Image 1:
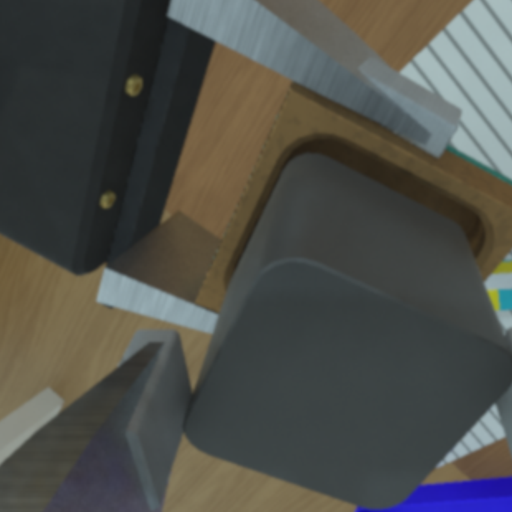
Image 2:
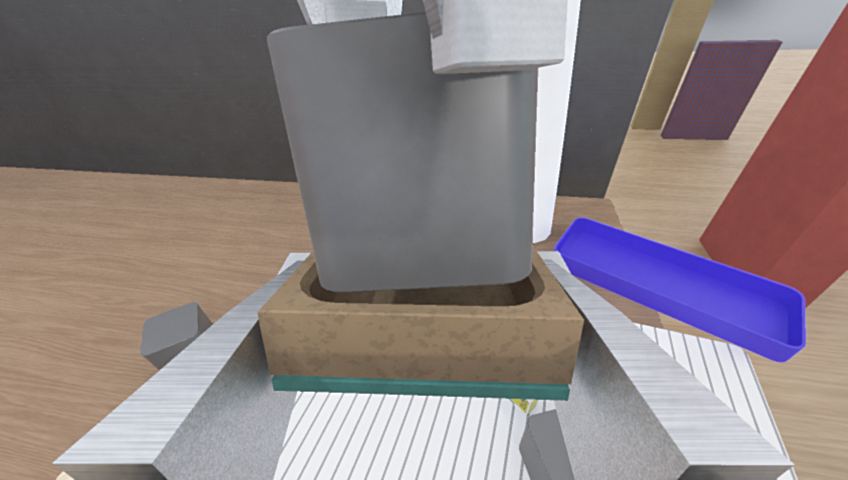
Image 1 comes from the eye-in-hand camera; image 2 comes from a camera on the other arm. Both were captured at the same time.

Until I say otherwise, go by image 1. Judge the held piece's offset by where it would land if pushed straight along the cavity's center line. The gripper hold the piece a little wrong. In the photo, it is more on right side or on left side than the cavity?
Left side
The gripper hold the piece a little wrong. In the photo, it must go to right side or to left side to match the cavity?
Right side
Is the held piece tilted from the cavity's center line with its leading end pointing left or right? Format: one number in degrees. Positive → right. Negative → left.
-2
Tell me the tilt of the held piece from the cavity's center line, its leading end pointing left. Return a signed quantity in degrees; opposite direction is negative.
2
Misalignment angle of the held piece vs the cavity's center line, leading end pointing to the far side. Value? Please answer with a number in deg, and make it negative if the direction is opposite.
4
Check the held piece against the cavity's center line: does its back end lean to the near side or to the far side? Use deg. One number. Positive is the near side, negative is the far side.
4
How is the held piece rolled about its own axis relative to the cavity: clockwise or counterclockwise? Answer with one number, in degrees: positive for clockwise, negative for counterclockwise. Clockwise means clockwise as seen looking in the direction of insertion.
0
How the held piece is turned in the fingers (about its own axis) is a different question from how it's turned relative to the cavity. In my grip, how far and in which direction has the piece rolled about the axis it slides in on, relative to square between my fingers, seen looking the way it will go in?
28° clockwise
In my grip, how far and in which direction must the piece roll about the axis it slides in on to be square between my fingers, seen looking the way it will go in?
28° counterclockwise
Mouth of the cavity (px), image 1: (353, 265)
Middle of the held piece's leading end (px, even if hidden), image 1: (343, 269)
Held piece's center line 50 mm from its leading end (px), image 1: (342, 394)
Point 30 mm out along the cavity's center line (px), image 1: (350, 336)
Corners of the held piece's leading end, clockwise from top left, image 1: (298, 143), (475, 233), (378, 367), (222, 302)
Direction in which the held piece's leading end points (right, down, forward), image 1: [0.01, -0.56, 0.83]
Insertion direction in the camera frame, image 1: [0.05, -0.62, 0.78]
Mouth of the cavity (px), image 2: (424, 250)
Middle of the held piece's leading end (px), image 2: (426, 246)
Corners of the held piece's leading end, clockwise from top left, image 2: (361, 224), (499, 215), (536, 282), (313, 294)
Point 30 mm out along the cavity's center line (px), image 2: (424, 150)
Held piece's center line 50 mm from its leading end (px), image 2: (410, 57)
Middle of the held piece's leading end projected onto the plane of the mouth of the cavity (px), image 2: (426, 254)
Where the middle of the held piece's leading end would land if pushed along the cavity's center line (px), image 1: (343, 264)
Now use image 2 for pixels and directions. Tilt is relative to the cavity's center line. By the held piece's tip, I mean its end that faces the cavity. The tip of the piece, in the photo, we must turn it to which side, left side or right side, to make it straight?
left
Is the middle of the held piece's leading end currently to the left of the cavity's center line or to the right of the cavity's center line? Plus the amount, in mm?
Right, 0.7 mm
